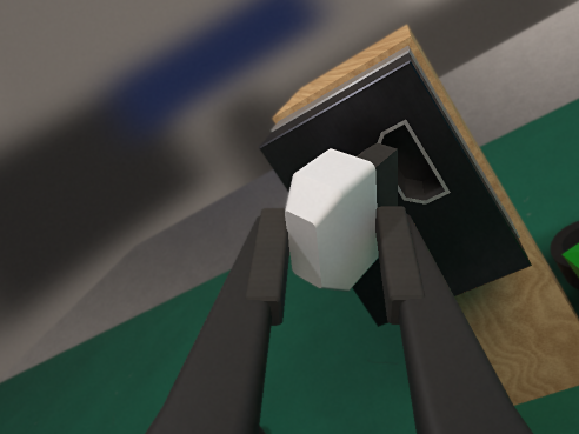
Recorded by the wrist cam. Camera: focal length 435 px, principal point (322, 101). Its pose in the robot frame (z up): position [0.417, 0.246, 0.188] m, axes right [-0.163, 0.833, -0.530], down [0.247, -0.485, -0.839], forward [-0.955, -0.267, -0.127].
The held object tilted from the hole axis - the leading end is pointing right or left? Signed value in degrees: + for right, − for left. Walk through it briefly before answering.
Leading end at (381, 178)
30 mm back along its center line: (305, 247)
If it were straight, that would be at (376, 244)
The difference has a component of 74.3 px left
At about 4.97 px/mm, that's 74.3 / 4.97 = 14.9 mm
Its back end leans asin(14.9 / 30) = 30° that way, so its leading end points right
So: 30
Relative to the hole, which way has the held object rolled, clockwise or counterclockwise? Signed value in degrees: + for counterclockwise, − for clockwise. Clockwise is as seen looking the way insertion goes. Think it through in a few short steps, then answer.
Across its leading end, its midline runs from (366, 173) to (398, 184)
Matched to the hole, that would run from (369, 182) to (395, 175)
So it's rolled about 32° clockwise
So: -32
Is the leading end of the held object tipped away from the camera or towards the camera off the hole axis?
towards
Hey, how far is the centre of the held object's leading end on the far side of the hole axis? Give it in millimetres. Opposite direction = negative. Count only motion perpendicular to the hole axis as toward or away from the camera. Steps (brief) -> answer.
Leading end at (381, 178), hole at (408, 166)
Gap along the axis ≈ 4.7 mm
Pushed straight in, it lands at (382, 171)
Its miss has a component of 6.0 px away from the camera
Scale that way ≈ 3.5 px/mm
Offset = 6.0 / 3.5 = 1.7 mm
So: 1.7
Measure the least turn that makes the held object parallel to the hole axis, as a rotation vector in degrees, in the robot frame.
[0, 7, 31]
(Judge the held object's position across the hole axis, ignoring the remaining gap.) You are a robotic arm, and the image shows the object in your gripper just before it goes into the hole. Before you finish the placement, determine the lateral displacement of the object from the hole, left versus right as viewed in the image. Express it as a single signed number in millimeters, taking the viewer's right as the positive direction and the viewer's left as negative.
-6.7 mm
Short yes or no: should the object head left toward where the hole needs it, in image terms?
No
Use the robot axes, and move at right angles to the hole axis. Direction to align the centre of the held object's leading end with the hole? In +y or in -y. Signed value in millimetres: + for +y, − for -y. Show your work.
Move right ≈ 6.7 mm, along [0.00, 0.86, -0.51]
Move away from the camera ≈ -1.7 mm, along [0.00, -0.51, -0.86]
y: 6.7 × 0.86 + -1.7 × -0.51 = 6.6 mm
So: 6.6
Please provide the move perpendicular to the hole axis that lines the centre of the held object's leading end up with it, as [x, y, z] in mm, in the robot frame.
[0.0, 6.7, -1.9]
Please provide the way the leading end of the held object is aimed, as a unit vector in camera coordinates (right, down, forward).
[0.62, -0.35, 0.70]
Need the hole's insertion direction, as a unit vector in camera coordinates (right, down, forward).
[0.16, -0.25, 0.96]
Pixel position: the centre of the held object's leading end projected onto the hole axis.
(408, 173)
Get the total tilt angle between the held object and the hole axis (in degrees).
31°
